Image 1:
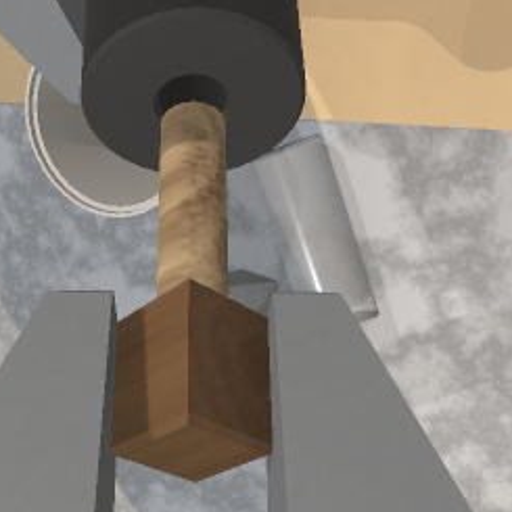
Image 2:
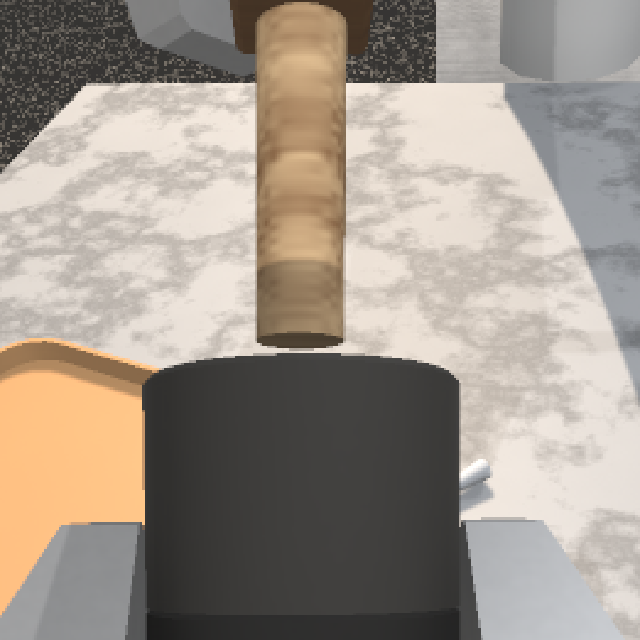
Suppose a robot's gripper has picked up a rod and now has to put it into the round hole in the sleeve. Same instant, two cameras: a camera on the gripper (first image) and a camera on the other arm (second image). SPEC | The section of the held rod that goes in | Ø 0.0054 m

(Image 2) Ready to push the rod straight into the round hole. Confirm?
Yes. It's lined up and straight, so push it straight in.
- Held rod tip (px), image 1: (193, 125)
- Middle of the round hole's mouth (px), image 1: (193, 104)
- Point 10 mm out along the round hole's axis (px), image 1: (195, 198)
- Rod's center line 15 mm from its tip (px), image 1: (192, 276)
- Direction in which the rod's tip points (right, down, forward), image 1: [0.02, -0.89, 0.46]
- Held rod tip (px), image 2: (300, 341)
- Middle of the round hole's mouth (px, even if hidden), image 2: (300, 381)
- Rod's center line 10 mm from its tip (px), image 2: (300, 172)
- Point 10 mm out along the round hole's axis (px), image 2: (299, 214)
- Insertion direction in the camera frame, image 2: [0.01, 1.00, 0.04]
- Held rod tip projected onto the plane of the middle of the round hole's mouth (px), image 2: (300, 381)
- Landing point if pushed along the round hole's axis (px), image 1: (192, 103)
